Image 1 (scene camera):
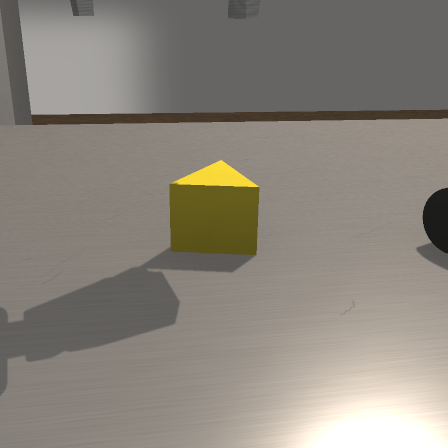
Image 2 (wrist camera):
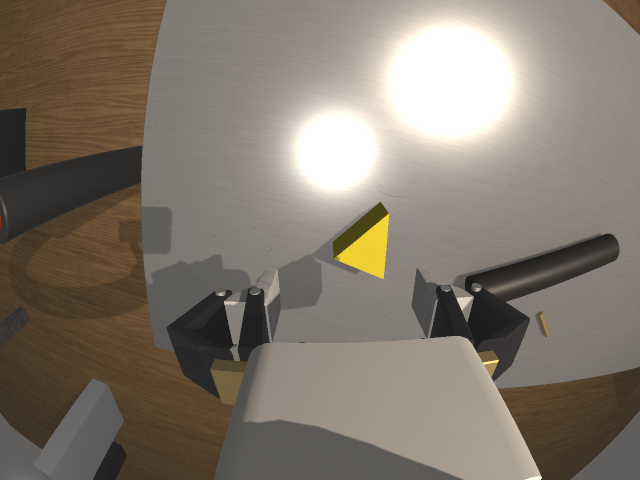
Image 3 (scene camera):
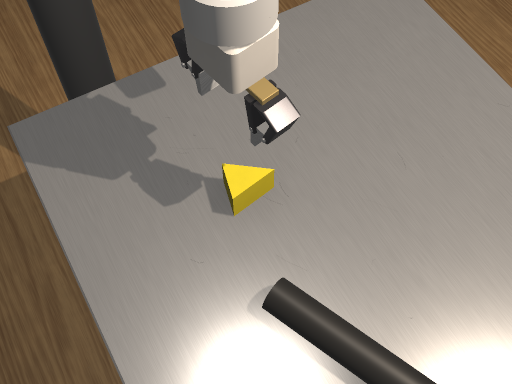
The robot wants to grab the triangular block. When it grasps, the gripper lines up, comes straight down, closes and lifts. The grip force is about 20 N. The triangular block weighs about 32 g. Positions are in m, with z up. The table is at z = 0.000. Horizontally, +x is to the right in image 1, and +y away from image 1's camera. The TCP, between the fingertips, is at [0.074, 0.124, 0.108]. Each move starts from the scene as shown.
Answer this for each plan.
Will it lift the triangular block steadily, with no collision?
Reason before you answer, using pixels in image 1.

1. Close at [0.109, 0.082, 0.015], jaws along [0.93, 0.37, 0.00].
Open fingertips: [165, 255] and [307, 234]
Their height above the table: 0.015 m
Way in: clear.
Between the pads: nothing. They close 0.006 m to the side of it.
Answer: No.

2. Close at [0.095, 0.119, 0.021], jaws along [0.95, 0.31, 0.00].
Open fingertips: [144, 210] and [273, 198]
Their height above the table: 0.021 m
Way in: clear.
The fingers overlap it by 0.014 m from their tips.
Width at the pads: 0.038 m
Once gripped, the pads press on it head-on.
Weight: about 32 g
Center of mass: [216, 209], 0.006 m horizontally from the middle of where it's gripped
The pads can hold that.
Answer: Yes.

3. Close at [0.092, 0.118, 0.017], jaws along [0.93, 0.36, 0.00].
Open fingertips: [137, 220] and [265, 205]
Their height above the table: 0.017 m
Way in: clear.
The fingers overlap it by 0.018 m from their tips.
Width at the pads: 0.038 m
Once gripped, the pads press on it head-on.
Weight: about 32 g
Center of mass: [216, 209], 0.006 m horizontally from the middle of where it's gripped
The pads can hold that.
Answer: Yes.
